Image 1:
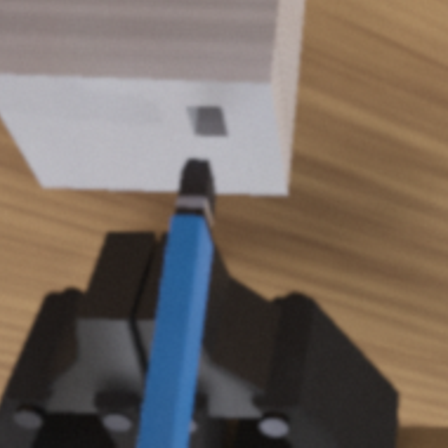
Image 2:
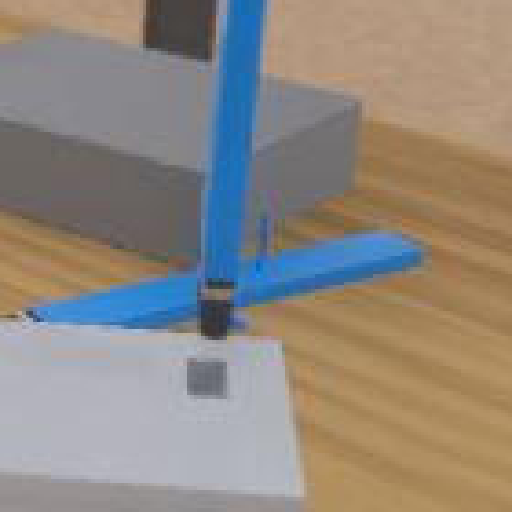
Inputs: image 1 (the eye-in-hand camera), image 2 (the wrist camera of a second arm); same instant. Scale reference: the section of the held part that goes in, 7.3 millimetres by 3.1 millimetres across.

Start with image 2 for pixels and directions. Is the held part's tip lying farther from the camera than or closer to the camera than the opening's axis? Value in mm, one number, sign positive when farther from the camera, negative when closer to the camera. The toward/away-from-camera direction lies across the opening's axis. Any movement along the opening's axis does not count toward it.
0.0

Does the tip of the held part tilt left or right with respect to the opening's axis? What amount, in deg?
0°

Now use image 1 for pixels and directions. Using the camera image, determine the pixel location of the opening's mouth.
[207, 121]

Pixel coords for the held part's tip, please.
[201, 168]

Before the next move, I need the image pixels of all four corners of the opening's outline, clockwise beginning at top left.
[185, 105], [221, 106], [228, 137], [194, 135]

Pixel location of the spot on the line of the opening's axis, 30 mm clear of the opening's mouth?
[169, 400]

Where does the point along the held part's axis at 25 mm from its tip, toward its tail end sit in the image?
[168, 406]

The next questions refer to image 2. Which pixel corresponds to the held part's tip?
[212, 327]

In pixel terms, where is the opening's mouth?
[207, 378]

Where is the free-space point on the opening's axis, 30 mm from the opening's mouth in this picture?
[235, 93]

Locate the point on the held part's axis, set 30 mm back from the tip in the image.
[240, 35]

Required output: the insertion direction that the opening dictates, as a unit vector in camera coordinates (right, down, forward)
[-0.02, 0.92, 0.38]

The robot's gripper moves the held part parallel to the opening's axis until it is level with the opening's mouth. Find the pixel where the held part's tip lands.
[207, 378]

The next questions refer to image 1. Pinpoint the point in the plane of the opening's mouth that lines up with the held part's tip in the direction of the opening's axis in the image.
[207, 121]
